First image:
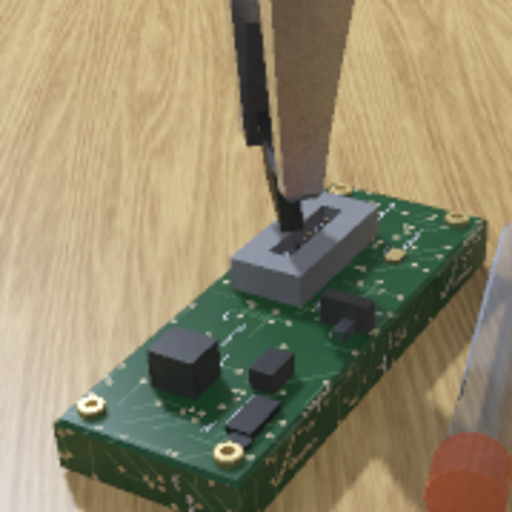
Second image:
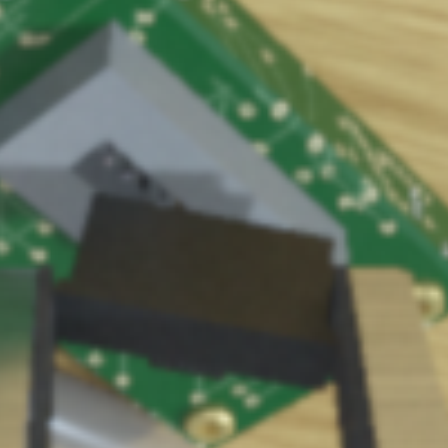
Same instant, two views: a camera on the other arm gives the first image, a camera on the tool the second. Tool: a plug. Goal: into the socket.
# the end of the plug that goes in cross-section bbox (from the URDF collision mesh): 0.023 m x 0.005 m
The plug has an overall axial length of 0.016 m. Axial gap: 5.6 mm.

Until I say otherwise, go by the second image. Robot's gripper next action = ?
Swing the plug's rear end 5° to the right and 6° away from the viewer, pivoting on its leading end. Twist it 40° clockwise, as seen from its rear end. Move the plug 3.9 mm to the left and 3.7 mm away from the viewer. Then push it straight in.
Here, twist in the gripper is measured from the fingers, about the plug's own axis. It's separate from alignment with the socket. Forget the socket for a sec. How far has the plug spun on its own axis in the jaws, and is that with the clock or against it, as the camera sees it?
8 degrees with the clock
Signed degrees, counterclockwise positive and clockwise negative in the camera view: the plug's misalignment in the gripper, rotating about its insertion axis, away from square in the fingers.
-8°
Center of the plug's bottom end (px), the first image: [284, 202]
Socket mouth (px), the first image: [306, 230]
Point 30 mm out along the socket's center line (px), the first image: [304, 102]
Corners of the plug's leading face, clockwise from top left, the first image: [265, 175], [287, 171], [304, 230], [281, 234]
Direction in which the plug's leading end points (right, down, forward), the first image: [0.00, 0.74, 0.68]
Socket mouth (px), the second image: [169, 222]
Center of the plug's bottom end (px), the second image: [210, 233]
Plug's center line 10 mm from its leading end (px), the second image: [199, 299]
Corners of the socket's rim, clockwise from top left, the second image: [66, 167], [106, 138], [267, 274], [227, 299]
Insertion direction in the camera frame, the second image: [0.04, -0.66, 0.75]
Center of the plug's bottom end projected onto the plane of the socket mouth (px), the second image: [210, 194]
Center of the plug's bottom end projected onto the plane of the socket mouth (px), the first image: [285, 225]
